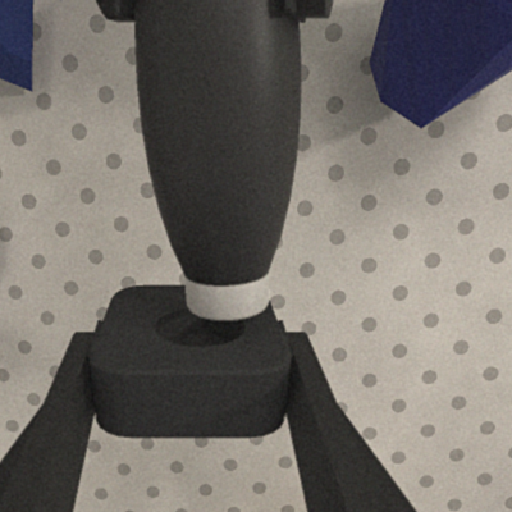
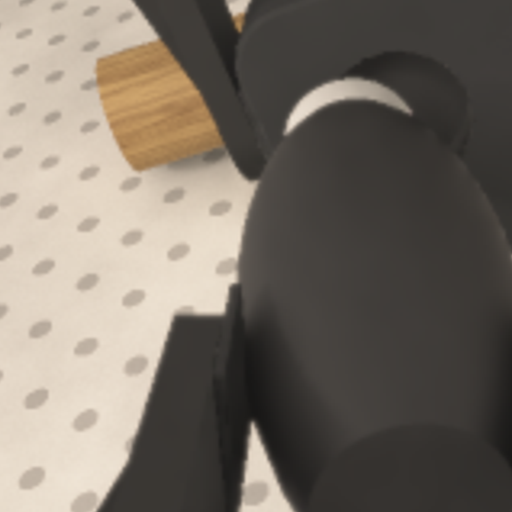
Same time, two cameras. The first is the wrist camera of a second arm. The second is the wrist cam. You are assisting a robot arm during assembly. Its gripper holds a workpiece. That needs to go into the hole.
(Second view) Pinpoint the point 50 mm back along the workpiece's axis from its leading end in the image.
(384, 336)

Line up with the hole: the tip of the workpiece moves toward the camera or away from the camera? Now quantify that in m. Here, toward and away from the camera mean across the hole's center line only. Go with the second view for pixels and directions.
Away, 0.0006 m

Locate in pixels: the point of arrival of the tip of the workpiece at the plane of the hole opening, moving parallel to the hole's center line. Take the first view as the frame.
(226, 330)

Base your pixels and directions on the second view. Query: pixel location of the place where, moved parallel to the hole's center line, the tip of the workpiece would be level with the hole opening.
(351, 119)

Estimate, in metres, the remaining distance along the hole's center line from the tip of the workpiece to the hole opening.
0.0065 m

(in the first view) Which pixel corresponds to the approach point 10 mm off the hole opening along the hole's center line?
(199, 285)

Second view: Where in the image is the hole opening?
(398, 122)

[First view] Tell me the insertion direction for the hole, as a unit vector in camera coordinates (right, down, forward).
[0.00, 0.91, 0.42]

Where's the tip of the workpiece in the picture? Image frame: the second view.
(351, 139)

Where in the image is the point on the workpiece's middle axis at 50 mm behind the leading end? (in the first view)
(216, 50)

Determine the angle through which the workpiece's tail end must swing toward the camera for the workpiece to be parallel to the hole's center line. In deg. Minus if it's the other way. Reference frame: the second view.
-1

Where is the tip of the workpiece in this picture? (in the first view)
(227, 303)

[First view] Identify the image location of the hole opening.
(199, 325)

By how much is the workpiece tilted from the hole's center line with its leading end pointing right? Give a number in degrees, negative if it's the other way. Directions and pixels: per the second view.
-4

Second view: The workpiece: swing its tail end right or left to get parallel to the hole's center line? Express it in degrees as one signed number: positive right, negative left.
-4

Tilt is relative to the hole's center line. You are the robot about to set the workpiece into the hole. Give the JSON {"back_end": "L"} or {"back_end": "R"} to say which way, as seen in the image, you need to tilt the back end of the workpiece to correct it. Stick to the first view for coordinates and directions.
{"back_end": "R"}
